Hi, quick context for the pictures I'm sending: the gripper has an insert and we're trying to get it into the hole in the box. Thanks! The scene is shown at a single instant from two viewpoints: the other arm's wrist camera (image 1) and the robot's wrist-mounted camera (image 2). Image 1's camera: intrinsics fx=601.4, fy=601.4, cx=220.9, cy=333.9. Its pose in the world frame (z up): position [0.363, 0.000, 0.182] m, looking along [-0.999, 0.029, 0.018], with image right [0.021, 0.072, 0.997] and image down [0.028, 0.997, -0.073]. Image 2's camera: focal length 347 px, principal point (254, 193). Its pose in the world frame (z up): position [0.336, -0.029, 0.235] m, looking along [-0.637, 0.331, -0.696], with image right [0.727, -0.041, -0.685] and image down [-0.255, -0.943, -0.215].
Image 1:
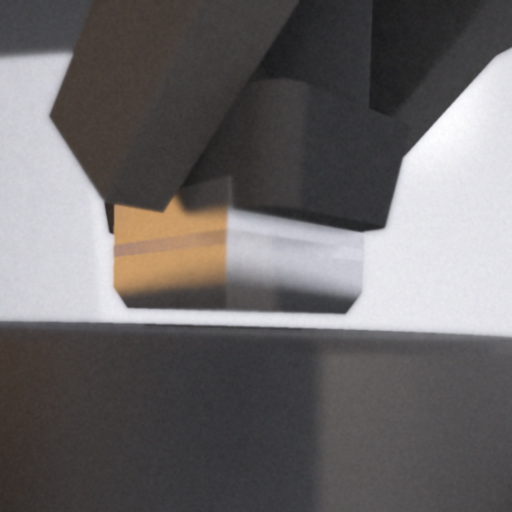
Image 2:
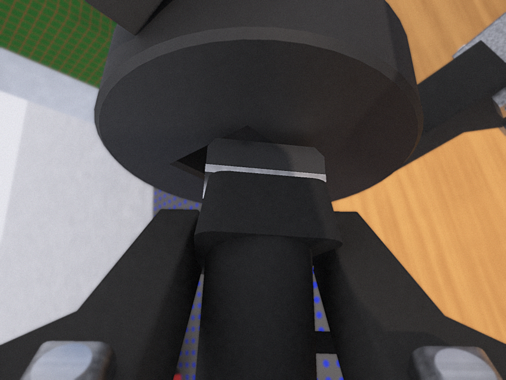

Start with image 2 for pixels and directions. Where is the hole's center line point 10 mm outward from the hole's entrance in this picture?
(242, 209)

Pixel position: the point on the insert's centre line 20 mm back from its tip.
(256, 261)

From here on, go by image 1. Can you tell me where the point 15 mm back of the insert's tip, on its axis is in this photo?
(238, 185)

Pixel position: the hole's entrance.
(222, 326)

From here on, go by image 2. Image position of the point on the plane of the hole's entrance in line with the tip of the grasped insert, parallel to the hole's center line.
(258, 157)

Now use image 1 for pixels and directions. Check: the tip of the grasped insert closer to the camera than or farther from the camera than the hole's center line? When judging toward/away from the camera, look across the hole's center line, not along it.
Closer

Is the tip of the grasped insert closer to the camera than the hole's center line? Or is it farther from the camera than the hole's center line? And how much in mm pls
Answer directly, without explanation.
5.6 mm closer

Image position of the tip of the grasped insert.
(234, 311)

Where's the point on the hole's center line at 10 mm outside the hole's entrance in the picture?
(224, 248)

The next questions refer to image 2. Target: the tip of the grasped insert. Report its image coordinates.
(258, 165)

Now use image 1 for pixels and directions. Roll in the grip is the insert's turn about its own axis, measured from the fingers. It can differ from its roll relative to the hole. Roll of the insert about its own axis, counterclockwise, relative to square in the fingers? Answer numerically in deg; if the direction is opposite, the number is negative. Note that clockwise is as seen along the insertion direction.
-7

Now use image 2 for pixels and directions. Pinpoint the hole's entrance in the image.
(244, 168)

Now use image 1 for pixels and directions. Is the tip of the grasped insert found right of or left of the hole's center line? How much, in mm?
1.5 mm right

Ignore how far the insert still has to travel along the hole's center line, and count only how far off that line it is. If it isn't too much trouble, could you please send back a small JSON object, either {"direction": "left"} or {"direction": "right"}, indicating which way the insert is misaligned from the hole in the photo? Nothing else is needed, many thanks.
{"direction": "right"}

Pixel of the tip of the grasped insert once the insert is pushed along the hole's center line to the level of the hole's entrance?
(234, 327)
